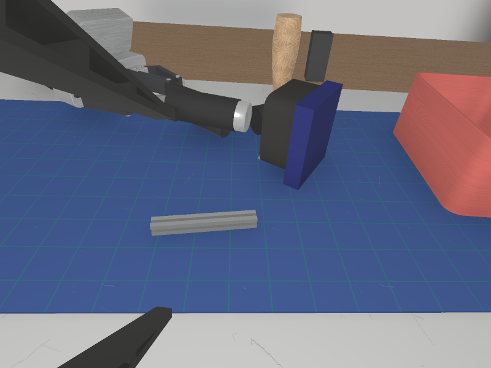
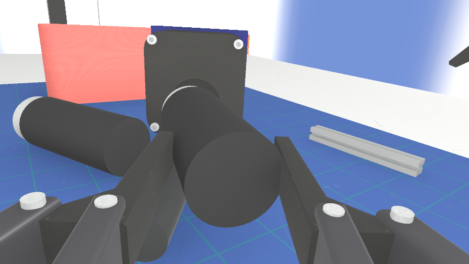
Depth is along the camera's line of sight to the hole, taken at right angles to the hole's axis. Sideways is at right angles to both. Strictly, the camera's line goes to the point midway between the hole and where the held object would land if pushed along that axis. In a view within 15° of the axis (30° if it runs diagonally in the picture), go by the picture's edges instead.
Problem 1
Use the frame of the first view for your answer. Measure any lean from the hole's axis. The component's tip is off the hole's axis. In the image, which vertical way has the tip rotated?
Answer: Up
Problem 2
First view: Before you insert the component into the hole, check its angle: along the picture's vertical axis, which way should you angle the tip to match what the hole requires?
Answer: Down
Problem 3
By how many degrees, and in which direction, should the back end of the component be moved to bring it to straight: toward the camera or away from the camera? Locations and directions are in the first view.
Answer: 15°, away from the camera
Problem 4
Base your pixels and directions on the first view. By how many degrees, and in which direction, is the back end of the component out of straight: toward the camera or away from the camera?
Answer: 15°, toward the camera
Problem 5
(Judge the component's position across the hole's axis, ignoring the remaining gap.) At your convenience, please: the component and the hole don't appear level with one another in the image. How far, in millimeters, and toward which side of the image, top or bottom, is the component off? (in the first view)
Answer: Toward the top, 3.1 mm
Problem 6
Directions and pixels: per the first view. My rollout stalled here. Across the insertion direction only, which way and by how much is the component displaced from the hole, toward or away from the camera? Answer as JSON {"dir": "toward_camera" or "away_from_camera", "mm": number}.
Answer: {"dir": "toward_camera", "mm": 1.9}
